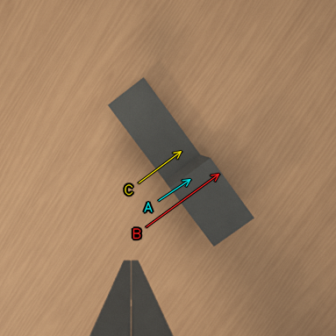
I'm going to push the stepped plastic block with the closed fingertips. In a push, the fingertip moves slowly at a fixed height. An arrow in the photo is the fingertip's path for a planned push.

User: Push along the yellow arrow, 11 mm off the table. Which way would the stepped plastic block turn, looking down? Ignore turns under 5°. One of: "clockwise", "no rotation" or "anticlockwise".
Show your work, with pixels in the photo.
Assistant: The push goes from (138, 183) to (180, 151).
In the photo, it goes mostly right.
The center of mass is at (190, 177).
The push's line passes above the center of mass.
Pushing right, above the center of mass, turns it clockwise.
Answer: clockwise
